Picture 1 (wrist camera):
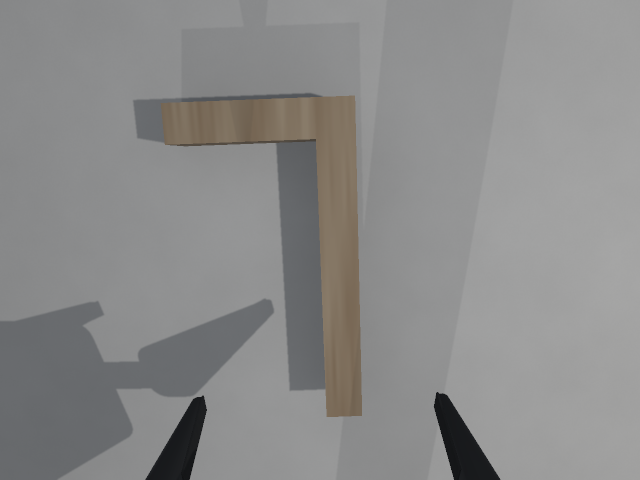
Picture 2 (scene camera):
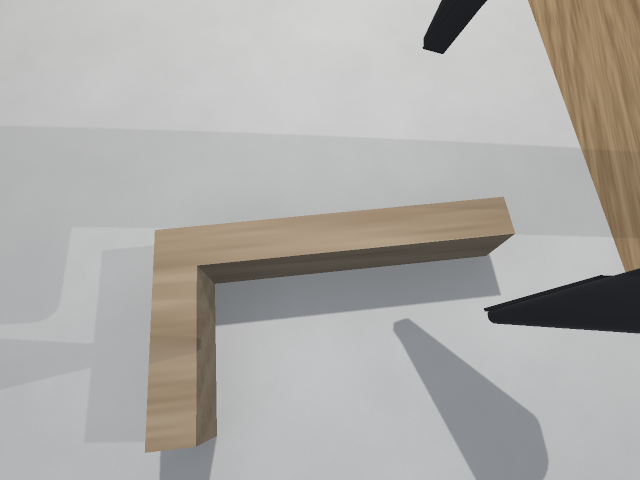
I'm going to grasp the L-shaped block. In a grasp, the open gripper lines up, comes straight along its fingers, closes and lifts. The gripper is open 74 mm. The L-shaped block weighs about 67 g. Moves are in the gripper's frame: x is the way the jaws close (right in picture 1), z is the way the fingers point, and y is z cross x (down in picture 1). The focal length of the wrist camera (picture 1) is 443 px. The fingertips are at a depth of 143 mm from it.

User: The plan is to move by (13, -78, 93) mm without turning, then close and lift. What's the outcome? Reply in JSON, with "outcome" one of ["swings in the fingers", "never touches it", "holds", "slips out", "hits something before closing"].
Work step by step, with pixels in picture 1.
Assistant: Open fingertips: (258, 88) and (437, 86)
Their height above the table: 35 mm
Way in: clear.
Between the pads: nothing. They close 11 mm to the side of it.
Answer: {"outcome": "never touches it"}
